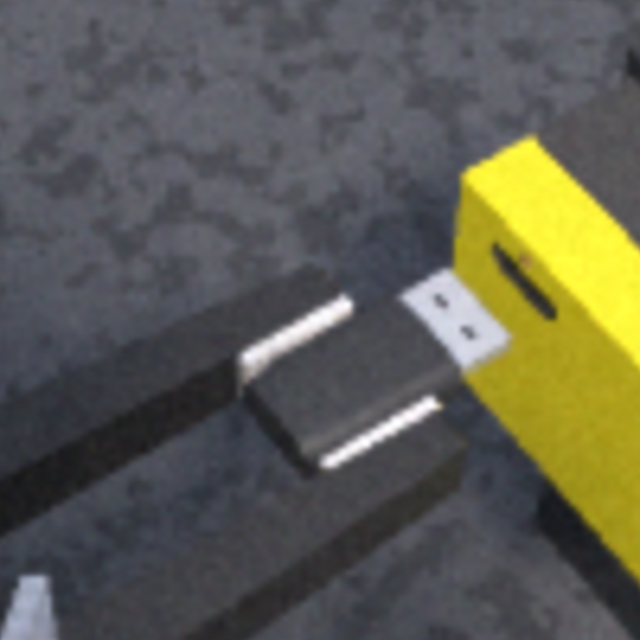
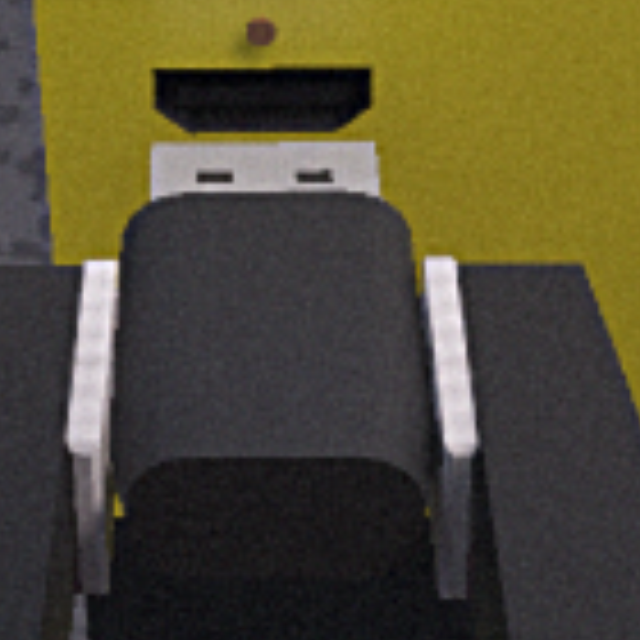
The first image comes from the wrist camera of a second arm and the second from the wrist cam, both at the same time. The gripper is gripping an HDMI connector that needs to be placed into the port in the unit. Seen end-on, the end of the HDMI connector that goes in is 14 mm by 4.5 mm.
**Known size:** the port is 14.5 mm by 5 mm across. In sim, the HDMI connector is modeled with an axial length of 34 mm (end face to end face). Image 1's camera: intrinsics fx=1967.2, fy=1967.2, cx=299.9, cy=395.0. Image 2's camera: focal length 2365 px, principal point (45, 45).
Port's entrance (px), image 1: (522, 283)
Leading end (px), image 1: (478, 311)
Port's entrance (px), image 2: (262, 100)
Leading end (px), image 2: (263, 171)
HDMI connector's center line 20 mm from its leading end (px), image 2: (269, 360)
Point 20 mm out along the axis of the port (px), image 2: (264, 271)
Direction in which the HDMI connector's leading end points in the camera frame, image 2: [0.06, -0.49, 0.87]
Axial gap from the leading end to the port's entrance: 7.4 mm
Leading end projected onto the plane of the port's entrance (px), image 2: (262, 111)
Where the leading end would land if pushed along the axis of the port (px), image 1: (522, 287)
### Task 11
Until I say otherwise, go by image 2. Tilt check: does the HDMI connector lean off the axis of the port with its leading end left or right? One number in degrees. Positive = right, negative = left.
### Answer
-1
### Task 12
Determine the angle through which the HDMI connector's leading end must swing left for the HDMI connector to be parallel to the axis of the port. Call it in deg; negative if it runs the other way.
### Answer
-1
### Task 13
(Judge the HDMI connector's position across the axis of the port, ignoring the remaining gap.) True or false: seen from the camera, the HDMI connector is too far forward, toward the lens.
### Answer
False
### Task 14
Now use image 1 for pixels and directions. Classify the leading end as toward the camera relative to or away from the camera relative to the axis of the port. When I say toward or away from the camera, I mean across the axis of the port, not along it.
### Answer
Away
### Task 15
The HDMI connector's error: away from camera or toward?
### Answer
Away from the camera.
